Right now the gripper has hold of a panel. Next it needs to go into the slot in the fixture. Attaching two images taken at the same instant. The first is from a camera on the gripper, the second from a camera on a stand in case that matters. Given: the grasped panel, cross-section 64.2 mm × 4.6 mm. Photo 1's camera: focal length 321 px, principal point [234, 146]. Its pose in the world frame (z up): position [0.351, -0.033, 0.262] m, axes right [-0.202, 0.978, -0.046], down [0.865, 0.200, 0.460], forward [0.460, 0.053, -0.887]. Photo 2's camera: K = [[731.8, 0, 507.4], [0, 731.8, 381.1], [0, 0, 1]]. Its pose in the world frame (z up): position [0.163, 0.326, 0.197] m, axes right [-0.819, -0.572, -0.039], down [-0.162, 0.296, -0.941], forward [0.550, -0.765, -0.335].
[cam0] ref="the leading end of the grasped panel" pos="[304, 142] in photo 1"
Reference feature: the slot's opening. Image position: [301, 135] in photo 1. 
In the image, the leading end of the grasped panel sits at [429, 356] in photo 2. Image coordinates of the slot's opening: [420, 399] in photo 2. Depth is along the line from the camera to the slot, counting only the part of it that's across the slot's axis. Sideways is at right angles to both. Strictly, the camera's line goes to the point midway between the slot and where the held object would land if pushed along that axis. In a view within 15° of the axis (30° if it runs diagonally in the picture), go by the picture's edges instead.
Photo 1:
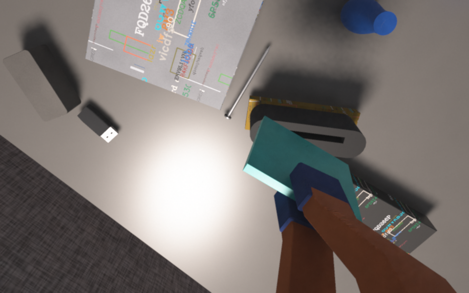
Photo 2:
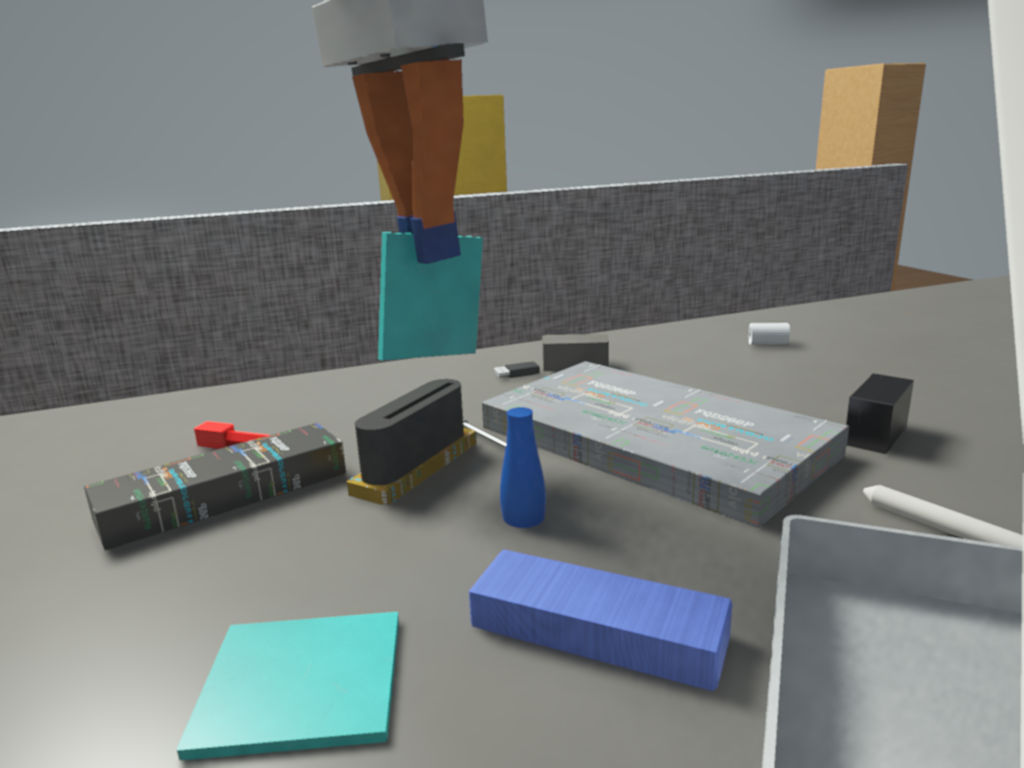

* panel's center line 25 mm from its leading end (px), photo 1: [304, 159]
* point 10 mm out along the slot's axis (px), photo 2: [419, 383]
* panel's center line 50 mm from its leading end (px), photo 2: [433, 269]
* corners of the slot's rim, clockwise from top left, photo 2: [382, 417], [447, 382], [454, 383], [389, 419]
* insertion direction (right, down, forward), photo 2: [0.04, 0.94, 0.34]
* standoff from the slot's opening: 2.70 cm
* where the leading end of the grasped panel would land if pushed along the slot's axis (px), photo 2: [432, 399]
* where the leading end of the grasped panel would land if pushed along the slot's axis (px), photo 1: [299, 126]
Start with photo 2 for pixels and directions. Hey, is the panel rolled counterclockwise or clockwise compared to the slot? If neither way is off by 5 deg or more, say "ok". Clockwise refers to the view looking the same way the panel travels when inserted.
clockwise
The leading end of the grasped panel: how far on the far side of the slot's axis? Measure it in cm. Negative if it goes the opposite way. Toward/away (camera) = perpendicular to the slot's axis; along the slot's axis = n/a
-0.18
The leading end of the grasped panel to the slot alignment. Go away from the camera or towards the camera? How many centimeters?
away, 0.18 cm
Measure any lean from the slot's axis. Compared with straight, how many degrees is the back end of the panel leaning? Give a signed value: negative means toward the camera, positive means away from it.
+6°
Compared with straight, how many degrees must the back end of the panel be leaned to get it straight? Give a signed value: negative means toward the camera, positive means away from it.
-6°
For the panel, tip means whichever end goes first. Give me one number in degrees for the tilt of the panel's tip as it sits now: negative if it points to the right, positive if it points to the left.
+7°
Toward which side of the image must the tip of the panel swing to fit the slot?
Right
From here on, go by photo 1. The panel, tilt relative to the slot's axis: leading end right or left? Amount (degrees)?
right, 7 deg
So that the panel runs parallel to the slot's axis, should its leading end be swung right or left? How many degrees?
left, 7 deg
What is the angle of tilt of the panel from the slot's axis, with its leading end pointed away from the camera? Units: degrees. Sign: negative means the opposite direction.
+6
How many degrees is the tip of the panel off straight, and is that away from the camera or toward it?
6°, away from the camera
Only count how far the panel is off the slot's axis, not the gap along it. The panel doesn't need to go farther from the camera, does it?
Yes, it does.
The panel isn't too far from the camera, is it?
No, it isn't.
